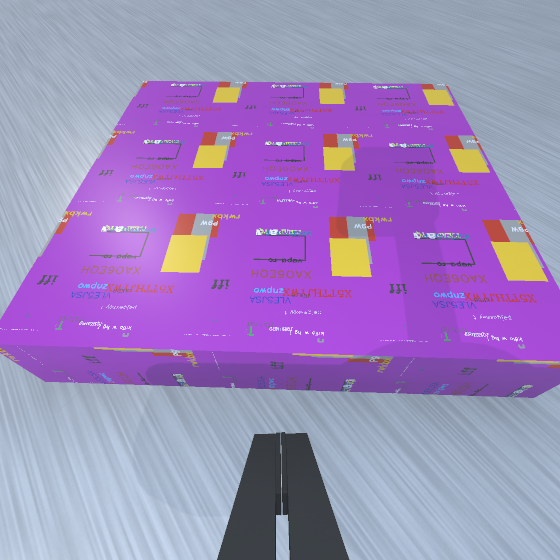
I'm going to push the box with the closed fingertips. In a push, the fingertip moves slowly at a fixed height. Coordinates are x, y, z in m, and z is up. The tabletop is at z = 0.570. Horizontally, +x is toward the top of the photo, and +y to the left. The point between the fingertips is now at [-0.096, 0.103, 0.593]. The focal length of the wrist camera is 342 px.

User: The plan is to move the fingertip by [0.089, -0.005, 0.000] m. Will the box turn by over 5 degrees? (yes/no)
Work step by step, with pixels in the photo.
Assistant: The push goes from [280, 441] to [290, 234].
In the photo, it goes mostly up.
The center of mass is at [290, 200]. Projected to the push's height, it's at [290, 192].
The push's line passes through the center of mass.
Pushing up, through the center of mass, slides it with almost no turn.
Answer: no
